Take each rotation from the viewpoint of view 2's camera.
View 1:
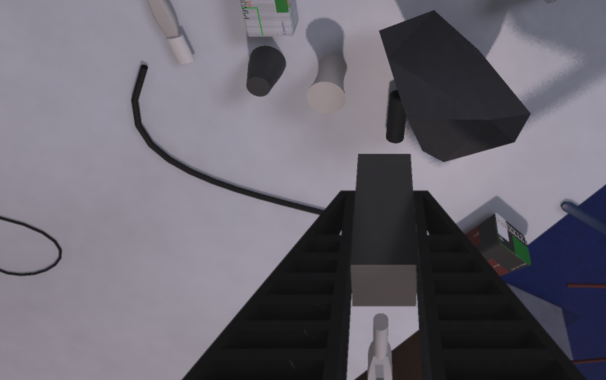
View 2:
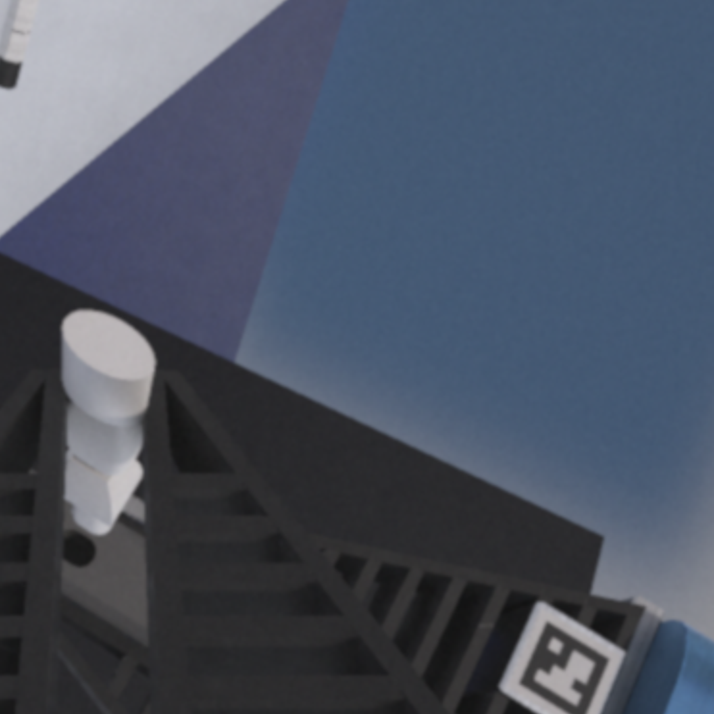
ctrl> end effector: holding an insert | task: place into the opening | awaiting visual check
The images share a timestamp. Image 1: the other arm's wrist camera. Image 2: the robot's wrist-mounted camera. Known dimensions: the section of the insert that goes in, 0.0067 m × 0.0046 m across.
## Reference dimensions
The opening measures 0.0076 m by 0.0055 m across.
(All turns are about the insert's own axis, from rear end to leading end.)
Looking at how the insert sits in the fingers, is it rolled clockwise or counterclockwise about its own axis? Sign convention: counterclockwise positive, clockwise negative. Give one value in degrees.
-31.7

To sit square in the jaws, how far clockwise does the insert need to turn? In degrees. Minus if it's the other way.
-31.7
